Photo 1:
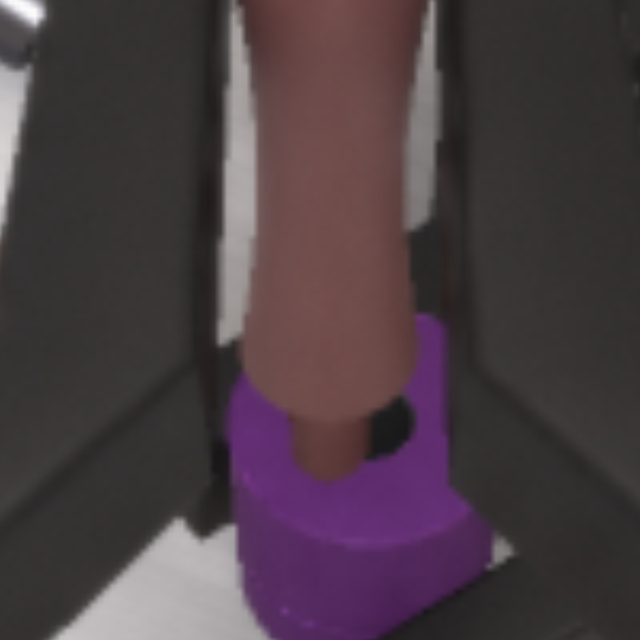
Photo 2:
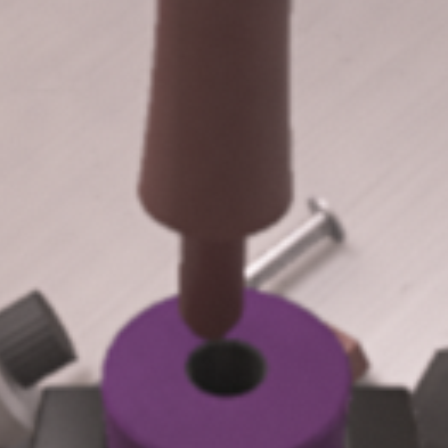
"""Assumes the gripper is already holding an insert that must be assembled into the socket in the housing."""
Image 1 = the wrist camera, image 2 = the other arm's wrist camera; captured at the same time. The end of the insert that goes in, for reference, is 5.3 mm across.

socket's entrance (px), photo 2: [226, 367]
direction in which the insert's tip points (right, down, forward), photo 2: [-0.04, 0.65, 0.76]
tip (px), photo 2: [210, 326]
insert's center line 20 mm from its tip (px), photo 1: [330, 293]
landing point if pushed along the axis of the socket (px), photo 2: [210, 328]
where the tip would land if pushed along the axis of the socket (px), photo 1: [328, 463]
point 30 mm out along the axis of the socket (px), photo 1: [378, 162]
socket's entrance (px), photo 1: [369, 419]
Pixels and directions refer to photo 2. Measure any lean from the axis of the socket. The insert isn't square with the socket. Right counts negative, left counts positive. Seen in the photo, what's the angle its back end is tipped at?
-2°
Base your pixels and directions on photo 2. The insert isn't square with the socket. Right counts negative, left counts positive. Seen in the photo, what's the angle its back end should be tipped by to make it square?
2°
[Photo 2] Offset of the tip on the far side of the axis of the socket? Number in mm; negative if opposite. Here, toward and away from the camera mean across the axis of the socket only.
4
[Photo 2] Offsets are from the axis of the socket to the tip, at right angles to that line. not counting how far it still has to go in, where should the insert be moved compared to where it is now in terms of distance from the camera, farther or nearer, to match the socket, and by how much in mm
nearer, 4 mm
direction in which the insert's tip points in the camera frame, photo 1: [-0.03, 0.77, 0.64]
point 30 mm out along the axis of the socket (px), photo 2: [228, 25]
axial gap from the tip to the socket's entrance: 0 mm
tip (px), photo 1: [328, 461]
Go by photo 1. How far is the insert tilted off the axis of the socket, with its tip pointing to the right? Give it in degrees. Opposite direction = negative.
0
